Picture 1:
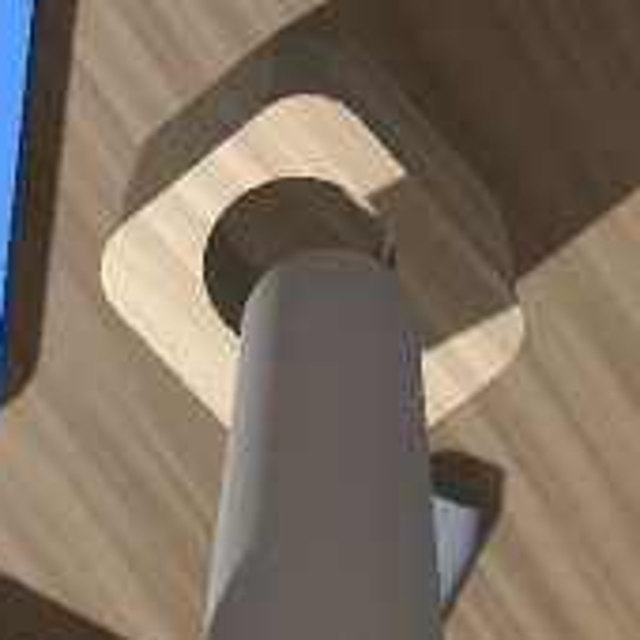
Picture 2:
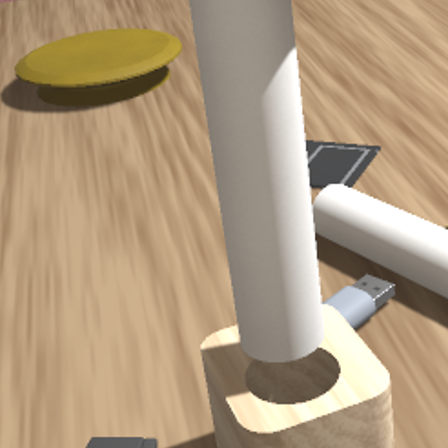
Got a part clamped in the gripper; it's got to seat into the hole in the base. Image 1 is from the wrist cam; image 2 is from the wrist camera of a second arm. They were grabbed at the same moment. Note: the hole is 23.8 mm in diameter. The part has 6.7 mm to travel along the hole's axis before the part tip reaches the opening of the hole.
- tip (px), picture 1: [330, 330]
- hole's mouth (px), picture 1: [299, 268]
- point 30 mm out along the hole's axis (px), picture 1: [293, 368]
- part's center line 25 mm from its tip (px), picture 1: [328, 420]
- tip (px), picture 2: [282, 336]
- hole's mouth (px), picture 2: [292, 372]
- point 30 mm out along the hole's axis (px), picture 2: [280, 269]
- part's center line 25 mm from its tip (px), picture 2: [271, 250]
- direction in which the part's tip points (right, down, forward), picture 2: [0.09, 0.89, 0.44]
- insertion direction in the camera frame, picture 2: [0.08, 0.89, 0.45]
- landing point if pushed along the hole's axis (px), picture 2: [285, 357]
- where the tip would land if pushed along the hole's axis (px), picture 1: [330, 309]
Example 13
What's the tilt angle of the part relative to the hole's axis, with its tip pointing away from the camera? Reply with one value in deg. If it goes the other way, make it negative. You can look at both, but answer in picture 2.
0
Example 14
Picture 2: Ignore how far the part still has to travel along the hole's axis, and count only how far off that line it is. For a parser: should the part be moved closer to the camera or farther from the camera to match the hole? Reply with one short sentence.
It should be moved closer to the camera.
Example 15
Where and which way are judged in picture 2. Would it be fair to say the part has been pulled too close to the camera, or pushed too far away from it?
pushed
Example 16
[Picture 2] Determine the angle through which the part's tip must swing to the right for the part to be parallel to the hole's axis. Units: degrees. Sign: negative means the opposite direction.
0
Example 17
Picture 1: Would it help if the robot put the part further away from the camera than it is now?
No
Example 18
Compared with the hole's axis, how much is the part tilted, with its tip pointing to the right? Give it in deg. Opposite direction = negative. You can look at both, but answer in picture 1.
0
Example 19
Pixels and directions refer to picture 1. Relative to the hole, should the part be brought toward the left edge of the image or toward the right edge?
It should be brought toward the left edge.
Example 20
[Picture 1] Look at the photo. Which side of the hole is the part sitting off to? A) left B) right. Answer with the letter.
B
